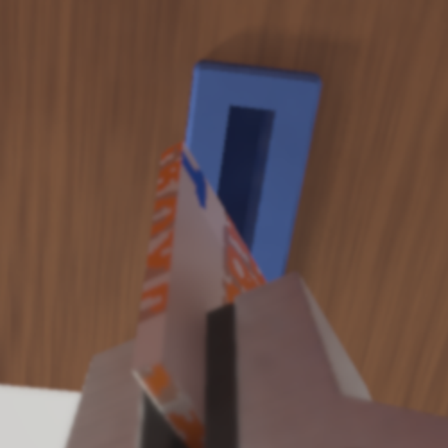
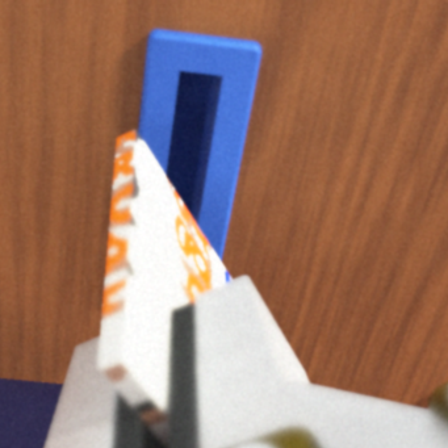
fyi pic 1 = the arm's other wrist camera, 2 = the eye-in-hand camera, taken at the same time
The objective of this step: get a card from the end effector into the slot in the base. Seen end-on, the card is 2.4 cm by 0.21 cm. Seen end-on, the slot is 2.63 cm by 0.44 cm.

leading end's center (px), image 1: [236, 251]
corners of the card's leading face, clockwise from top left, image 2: [117, 137], [135, 128], [240, 291], [223, 298]
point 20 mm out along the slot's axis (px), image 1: [237, 361]
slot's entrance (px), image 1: [234, 232]

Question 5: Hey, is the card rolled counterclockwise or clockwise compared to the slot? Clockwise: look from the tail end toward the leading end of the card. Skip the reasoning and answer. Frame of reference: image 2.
counterclockwise

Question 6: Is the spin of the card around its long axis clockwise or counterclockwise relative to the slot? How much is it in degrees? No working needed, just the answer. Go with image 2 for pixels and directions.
35° counterclockwise
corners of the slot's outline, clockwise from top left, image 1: [229, 104], [278, 110], [238, 341], [196, 337]

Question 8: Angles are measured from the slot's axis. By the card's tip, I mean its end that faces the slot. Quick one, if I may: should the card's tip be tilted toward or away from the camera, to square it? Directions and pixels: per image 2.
Away

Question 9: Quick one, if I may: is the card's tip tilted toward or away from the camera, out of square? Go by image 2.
Toward
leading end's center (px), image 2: [183, 220]
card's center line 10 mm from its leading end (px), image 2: [184, 280]
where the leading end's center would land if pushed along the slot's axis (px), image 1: [235, 222]

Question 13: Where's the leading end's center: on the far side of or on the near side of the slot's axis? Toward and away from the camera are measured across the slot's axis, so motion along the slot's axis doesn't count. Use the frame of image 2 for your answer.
far side

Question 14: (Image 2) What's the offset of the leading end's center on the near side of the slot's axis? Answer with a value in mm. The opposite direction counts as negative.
-1.2

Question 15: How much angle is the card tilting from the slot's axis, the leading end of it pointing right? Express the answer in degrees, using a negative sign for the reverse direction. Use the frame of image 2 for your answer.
-1
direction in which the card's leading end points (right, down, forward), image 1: [0.01, -0.56, 0.83]
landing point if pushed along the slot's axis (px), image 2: [183, 194]
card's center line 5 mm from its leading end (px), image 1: [236, 280]
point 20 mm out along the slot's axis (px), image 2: [184, 298]
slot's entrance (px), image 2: [184, 185]
